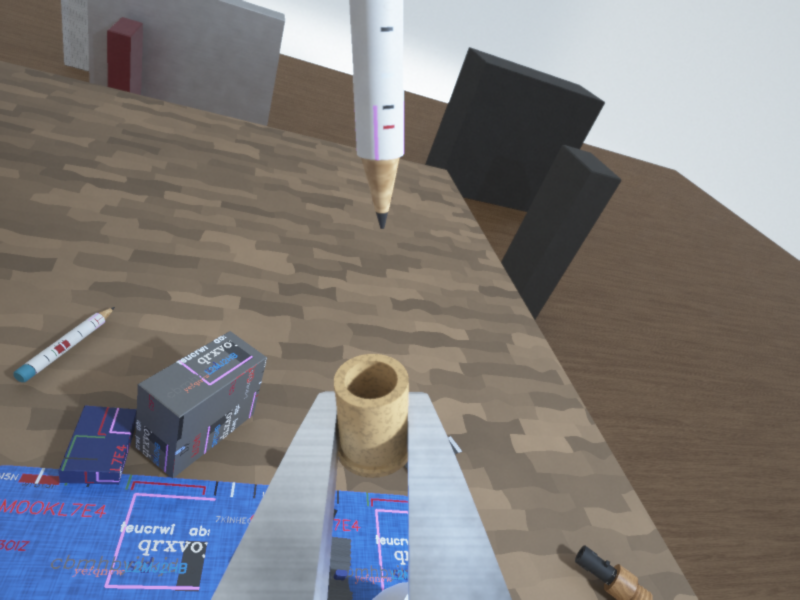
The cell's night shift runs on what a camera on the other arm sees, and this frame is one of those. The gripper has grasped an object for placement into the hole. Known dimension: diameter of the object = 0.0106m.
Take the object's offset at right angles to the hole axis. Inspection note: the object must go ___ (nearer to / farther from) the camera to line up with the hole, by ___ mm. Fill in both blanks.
Nearer to, 26.4 mm
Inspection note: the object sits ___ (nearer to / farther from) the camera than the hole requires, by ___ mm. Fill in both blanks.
Farther from, 26.4 mm
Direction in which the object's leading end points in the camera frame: [0.01, 0.86, 0.51]
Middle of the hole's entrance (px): (371, 379)
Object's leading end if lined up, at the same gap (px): (366, 291)
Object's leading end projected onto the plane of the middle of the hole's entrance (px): (384, 309)
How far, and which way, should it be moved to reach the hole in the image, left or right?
4.0 mm left
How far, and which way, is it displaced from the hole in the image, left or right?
4.0 mm right
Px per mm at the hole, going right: 4.3
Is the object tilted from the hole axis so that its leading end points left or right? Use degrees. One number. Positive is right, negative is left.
0
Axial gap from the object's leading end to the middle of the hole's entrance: 0.0251 m
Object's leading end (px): (382, 228)
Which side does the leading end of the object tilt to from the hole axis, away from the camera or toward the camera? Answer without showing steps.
Toward
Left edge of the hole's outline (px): (344, 380)
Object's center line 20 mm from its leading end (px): (380, 145)
